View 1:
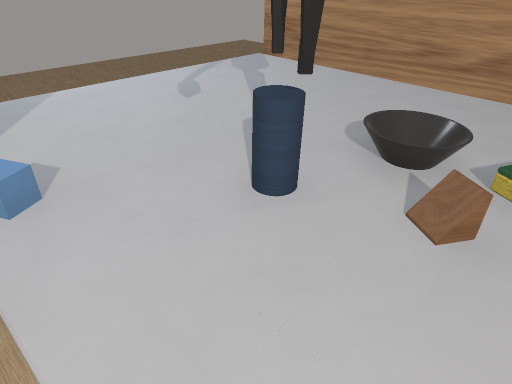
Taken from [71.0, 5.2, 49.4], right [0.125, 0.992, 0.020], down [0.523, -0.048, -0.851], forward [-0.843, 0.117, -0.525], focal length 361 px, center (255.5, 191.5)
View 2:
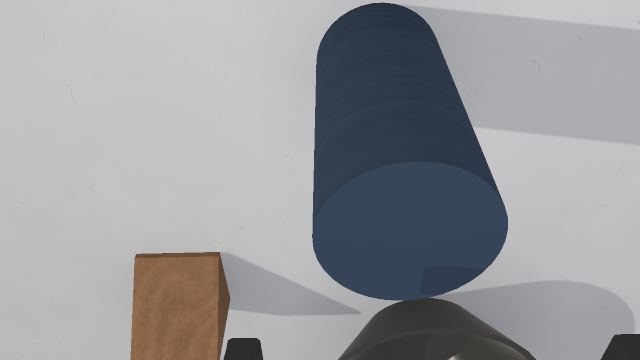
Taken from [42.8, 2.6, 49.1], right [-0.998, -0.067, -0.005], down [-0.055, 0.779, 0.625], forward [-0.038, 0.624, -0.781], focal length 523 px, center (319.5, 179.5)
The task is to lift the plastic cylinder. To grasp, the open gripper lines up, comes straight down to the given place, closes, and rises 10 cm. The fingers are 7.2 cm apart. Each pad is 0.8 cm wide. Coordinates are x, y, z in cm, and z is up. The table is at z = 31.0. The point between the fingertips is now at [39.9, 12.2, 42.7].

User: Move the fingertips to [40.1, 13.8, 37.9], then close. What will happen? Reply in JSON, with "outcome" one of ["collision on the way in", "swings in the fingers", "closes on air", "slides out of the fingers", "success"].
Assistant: {"outcome": "slides out of the fingers"}

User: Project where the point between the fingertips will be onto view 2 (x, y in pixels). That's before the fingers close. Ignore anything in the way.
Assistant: [388, 241]
